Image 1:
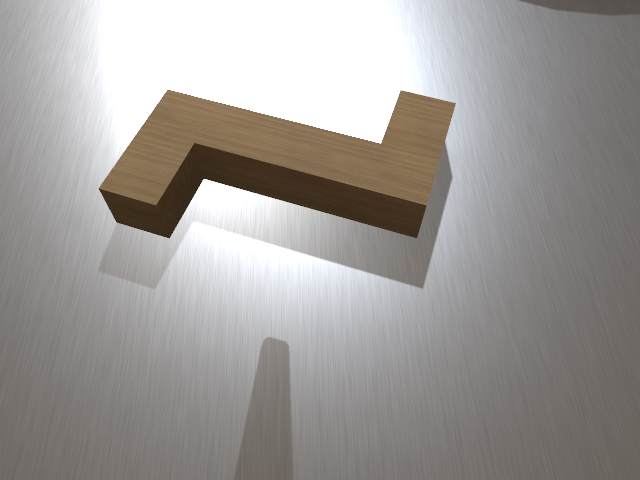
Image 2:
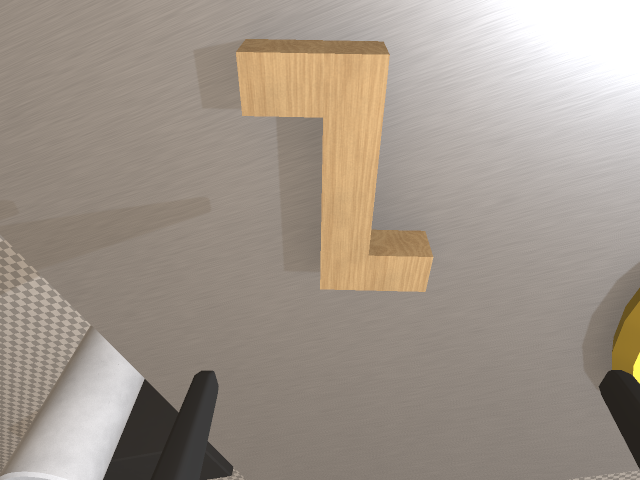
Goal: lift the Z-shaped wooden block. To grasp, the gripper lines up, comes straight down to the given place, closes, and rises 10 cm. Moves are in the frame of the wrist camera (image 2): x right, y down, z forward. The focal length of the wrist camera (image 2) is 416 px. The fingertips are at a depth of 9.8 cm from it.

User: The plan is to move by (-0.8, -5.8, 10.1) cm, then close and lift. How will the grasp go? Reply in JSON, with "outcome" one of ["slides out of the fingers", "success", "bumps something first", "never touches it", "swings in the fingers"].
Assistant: {"outcome": "success"}

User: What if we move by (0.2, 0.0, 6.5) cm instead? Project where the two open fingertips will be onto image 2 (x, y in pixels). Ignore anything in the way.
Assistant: (261, 324) and (493, 323)

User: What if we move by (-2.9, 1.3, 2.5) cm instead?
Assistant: (141, 395) and (446, 396)

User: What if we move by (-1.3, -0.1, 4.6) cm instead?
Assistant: (211, 333) and (473, 331)
